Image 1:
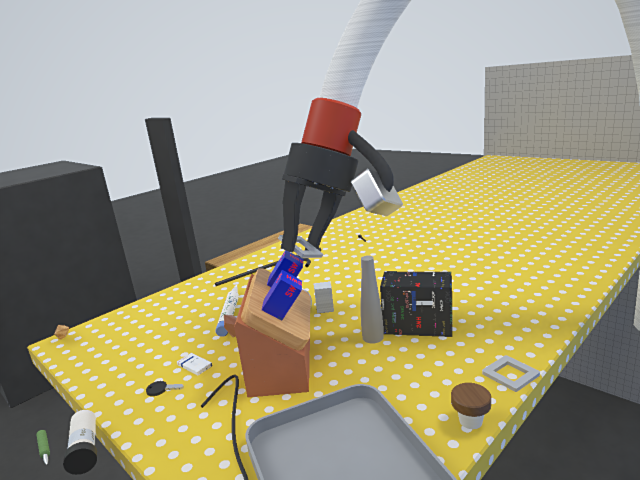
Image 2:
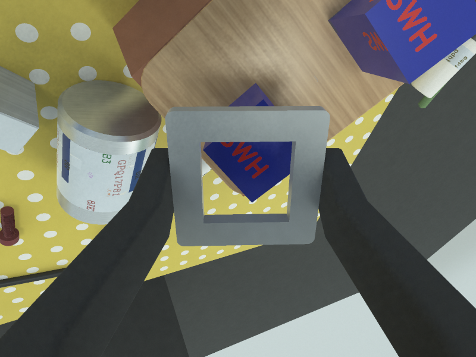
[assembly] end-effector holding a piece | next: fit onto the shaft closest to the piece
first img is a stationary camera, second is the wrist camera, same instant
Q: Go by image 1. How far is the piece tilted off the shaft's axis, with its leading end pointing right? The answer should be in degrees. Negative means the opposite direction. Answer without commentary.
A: 4
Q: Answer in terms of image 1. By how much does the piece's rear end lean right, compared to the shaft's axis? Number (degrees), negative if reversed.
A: -4
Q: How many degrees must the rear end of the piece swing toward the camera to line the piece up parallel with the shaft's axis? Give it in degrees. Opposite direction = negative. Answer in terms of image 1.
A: 1
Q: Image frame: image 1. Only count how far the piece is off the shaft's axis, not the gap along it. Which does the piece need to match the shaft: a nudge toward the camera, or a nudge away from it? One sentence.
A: It needs a nudge toward the camera.
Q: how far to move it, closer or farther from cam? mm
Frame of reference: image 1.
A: closer, 4.7 mm
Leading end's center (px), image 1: (300, 248)
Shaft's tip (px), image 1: (294, 258)
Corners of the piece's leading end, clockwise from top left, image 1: (277, 238), (298, 239), (322, 257), (301, 257)
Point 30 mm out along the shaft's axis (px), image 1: (307, 237)
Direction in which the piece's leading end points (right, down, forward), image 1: [-0.45, 0.85, 0.27]
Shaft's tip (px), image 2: (257, 154)
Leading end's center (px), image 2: (246, 177)
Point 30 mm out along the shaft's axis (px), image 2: (265, 194)
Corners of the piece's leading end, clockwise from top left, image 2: (167, 106), (326, 105), (310, 234), (179, 237)
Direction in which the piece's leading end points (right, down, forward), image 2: [-0.03, -0.45, 0.89]
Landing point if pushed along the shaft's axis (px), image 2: (245, 162)
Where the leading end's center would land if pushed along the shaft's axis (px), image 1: (294, 256)
